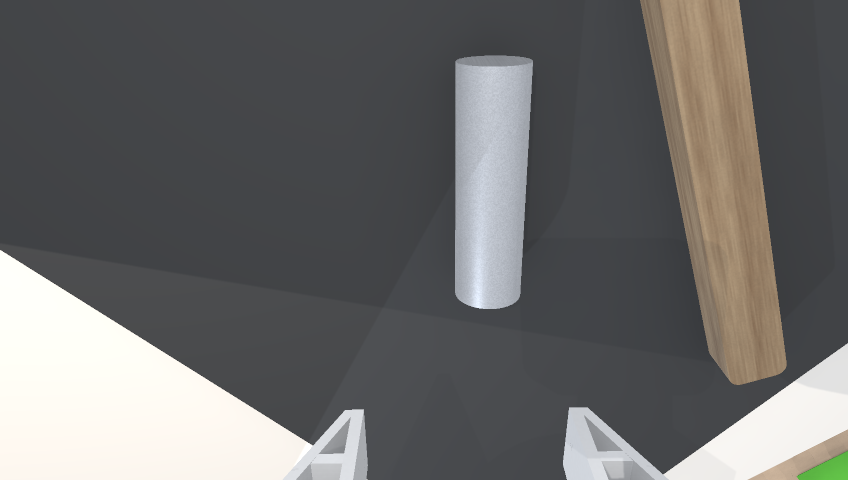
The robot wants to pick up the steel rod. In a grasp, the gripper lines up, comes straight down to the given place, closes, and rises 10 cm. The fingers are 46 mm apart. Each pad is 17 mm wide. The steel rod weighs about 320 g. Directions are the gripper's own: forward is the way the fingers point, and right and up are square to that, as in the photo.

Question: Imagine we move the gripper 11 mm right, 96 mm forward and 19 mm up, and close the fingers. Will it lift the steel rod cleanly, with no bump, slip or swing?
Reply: Yes

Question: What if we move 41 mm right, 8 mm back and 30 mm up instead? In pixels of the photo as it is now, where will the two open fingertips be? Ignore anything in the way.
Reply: (559, 346) and (794, 343)

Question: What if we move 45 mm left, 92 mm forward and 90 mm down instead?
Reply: (292, 446) and (398, 445)

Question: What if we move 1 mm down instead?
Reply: (366, 440) and (565, 438)

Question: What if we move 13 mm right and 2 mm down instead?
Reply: (421, 443) and (620, 441)
